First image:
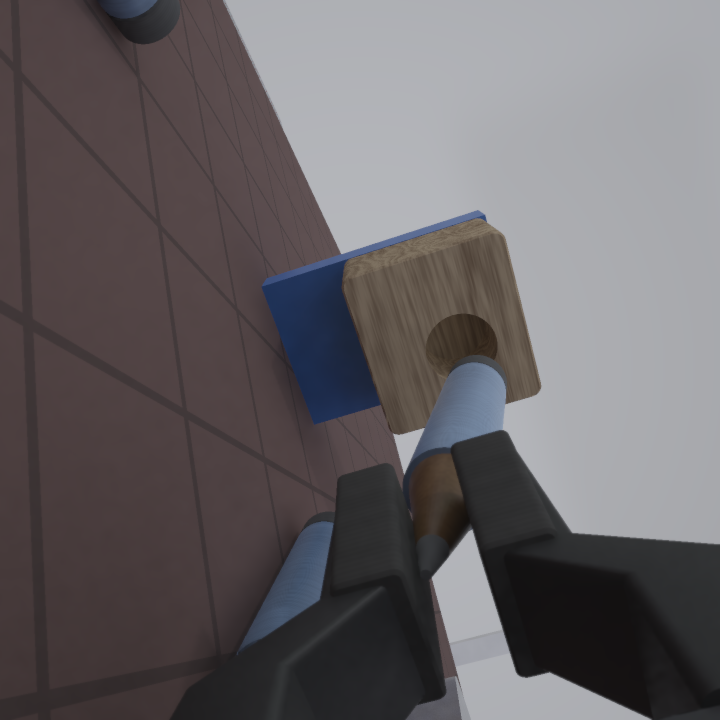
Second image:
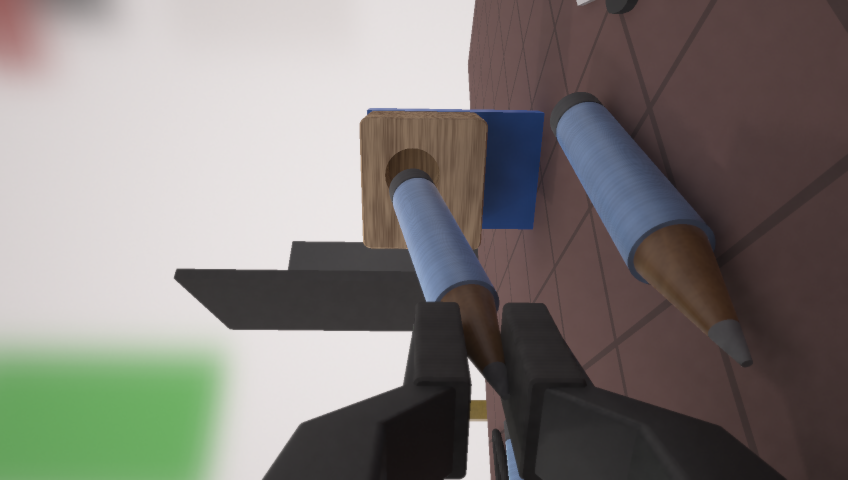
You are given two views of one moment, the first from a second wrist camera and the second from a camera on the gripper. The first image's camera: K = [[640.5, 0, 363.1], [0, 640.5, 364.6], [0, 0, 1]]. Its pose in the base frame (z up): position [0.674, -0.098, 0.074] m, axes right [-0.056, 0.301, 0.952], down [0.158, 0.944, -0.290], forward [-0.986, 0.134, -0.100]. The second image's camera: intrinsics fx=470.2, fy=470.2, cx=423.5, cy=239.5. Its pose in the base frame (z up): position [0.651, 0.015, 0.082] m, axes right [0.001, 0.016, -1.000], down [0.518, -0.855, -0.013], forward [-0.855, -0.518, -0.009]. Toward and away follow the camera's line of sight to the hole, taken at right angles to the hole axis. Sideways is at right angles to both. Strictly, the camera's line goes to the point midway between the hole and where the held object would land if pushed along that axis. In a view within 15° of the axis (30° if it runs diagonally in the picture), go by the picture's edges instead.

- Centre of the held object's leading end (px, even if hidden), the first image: (477, 382)
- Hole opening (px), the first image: (461, 348)
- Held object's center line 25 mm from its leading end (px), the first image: (470, 409)
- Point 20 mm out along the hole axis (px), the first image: (471, 369)
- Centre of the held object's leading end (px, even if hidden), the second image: (411, 188)
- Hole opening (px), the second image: (412, 175)
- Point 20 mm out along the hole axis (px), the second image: (411, 186)
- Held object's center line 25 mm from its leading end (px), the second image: (424, 218)
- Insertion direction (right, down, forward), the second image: [0.00, -0.34, 0.94]
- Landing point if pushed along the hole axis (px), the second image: (412, 173)
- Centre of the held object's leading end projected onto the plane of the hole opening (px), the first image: (462, 351)
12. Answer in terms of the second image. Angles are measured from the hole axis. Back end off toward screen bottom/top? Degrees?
Toward screen bottom, 10°
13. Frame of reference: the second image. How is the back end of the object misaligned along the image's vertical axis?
Tilted down
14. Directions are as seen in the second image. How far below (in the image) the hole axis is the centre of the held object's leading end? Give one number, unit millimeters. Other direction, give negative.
-1
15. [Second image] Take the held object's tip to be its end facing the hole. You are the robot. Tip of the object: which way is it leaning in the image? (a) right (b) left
b
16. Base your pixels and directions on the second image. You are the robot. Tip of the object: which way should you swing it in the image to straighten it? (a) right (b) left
a
